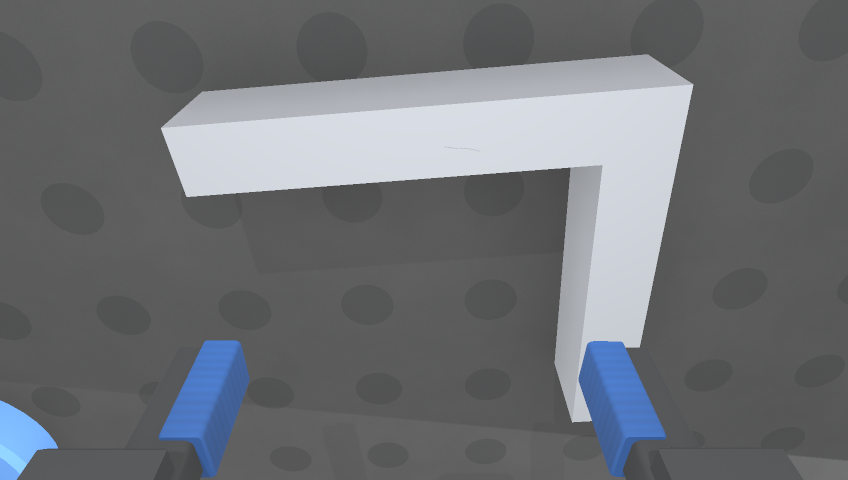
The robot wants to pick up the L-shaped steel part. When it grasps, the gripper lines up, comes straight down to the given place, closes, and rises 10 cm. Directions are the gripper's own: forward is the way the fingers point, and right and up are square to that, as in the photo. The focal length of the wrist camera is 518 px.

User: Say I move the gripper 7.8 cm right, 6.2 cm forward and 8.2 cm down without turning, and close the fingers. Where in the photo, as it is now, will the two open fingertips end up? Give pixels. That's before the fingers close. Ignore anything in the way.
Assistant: (497, 388) and (687, 388)

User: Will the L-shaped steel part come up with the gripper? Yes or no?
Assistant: No
